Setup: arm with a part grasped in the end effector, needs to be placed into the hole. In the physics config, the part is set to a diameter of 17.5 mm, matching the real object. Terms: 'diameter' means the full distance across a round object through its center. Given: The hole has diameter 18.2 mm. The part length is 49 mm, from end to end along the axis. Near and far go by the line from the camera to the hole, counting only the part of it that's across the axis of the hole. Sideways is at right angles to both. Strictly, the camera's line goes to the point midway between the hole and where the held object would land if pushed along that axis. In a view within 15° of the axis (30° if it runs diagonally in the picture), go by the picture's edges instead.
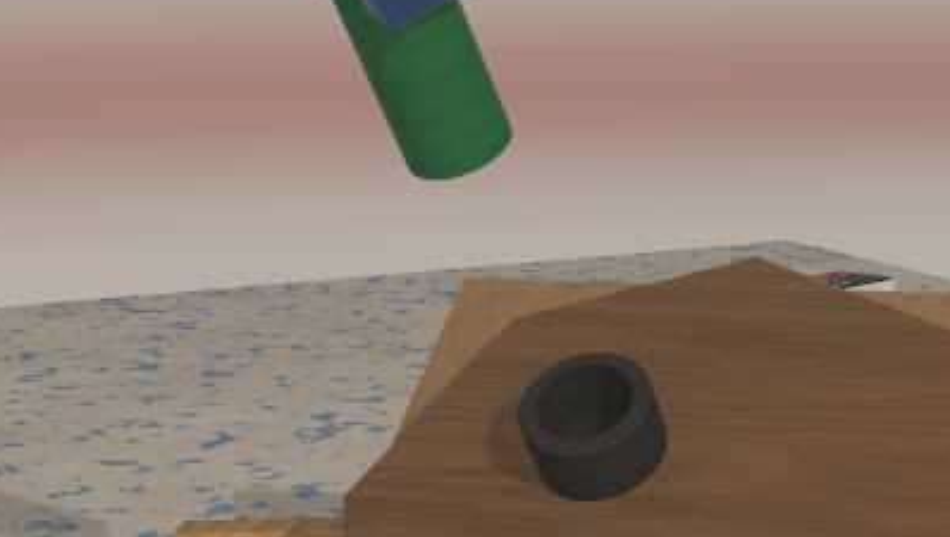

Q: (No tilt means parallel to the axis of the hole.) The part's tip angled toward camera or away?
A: toward
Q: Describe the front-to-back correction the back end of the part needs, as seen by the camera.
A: Leaning toward the camera
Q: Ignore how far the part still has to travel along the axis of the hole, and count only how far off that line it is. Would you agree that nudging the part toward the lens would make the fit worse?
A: Yes
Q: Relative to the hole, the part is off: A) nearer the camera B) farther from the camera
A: A
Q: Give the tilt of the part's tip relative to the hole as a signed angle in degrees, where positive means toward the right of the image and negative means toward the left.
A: +2°
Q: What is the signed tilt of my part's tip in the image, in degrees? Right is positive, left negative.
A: 2°
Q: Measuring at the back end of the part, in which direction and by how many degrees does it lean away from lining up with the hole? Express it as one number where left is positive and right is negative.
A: +2°
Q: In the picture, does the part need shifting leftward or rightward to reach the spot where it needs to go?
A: It needs shifting rightward.
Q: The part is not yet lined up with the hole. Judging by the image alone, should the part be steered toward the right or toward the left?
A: Toward the right
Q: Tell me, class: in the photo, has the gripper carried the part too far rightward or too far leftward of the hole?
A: It has carried it too far leftward.
